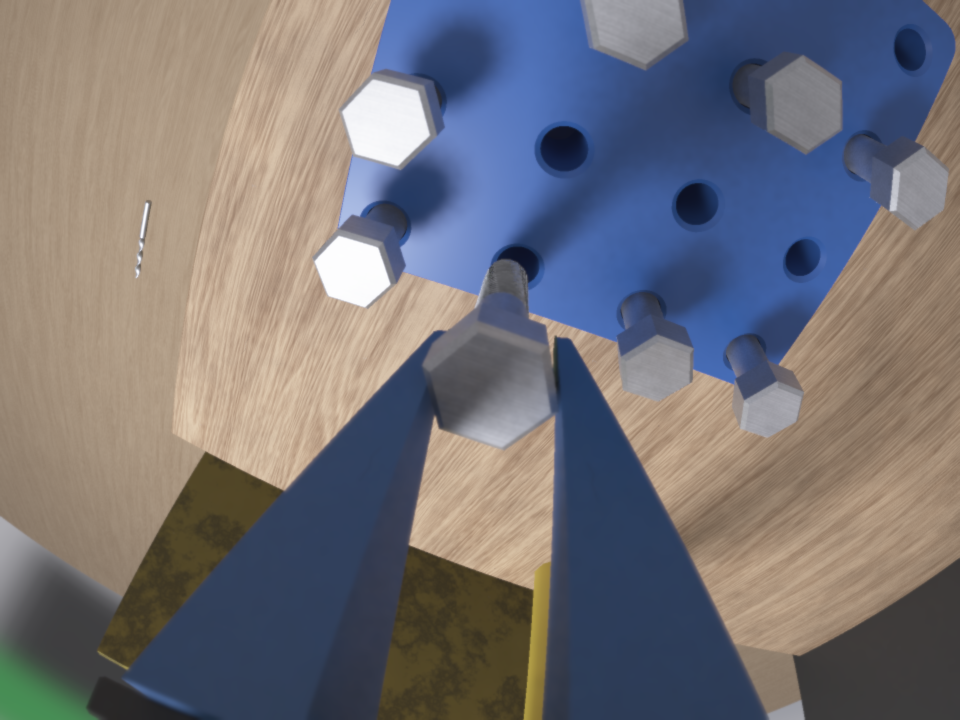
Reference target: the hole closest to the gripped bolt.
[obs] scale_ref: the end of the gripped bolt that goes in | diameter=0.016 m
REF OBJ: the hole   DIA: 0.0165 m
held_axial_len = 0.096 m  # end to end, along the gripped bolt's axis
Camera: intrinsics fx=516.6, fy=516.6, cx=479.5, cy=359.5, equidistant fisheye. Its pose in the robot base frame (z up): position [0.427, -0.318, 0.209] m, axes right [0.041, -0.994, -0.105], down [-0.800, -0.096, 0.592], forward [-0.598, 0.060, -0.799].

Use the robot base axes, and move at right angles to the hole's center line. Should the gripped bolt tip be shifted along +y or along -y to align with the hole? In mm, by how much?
3.8 mm -y
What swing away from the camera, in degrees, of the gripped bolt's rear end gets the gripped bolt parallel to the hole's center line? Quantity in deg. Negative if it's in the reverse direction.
14.4
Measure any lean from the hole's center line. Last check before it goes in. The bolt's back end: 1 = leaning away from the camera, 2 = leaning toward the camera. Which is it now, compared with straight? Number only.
2
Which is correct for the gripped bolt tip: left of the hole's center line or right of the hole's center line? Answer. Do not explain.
left
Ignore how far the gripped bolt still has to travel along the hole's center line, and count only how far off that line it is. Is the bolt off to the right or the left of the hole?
It's off to the left.
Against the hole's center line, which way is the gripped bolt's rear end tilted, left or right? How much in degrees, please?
0.3° right
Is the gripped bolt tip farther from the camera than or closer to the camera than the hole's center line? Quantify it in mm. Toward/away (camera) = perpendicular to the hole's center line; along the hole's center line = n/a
2.3 mm farther
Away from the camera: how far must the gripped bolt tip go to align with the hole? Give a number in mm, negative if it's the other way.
-2.3
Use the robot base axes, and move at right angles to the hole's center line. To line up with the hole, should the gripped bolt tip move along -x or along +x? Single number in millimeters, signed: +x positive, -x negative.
2.2
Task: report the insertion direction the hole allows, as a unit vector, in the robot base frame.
[0.00, 0.00, -1.00]
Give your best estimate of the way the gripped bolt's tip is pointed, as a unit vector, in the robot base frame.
[-0.25, 0.01, -0.97]
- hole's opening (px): [517, 268]
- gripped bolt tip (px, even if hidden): [506, 279]
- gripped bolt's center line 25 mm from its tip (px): [503, 297]
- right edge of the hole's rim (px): [539, 271]
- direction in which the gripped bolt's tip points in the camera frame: [0.08, -0.38, 0.92]
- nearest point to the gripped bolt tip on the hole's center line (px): [516, 275]
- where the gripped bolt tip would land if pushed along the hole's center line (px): [507, 272]
